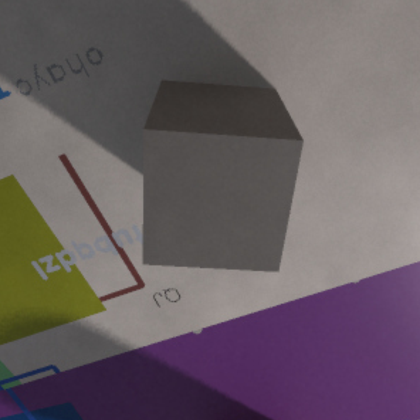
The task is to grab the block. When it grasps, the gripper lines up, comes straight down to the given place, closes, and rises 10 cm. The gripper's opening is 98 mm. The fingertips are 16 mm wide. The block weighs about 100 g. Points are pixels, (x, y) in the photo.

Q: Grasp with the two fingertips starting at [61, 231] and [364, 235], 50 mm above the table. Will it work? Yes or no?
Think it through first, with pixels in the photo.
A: Way in: clear.
The fingers overlap it by 5 mm from their tips.
Width at the pads: 44 mm
Once gripped, the pads press on it head-on.
Weight: about 100 g
Center of mass: [215, 168], 13 mm horizontally from the middle of where it's gripped
The pads can hold that.
Answer: Yes
